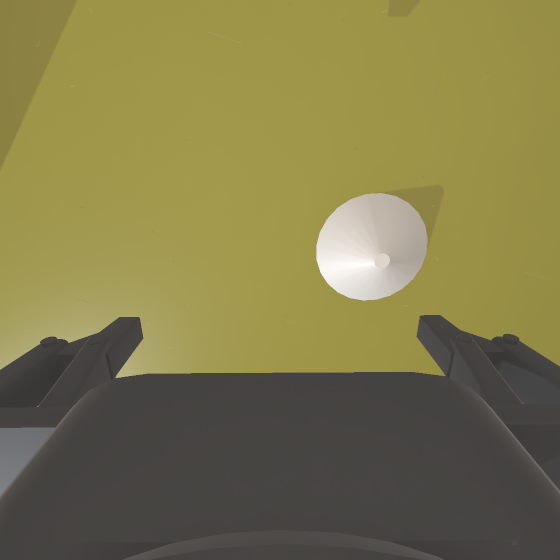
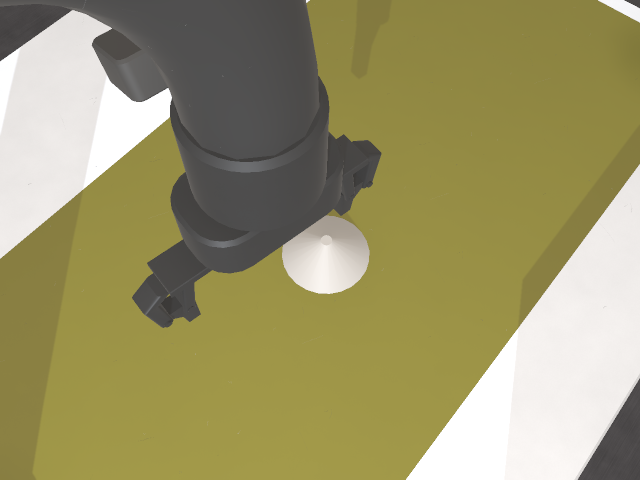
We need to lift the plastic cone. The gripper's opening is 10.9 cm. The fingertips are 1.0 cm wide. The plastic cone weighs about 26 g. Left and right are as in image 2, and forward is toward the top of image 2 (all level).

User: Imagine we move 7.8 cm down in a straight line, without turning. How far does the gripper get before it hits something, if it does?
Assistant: About 5.8 cm
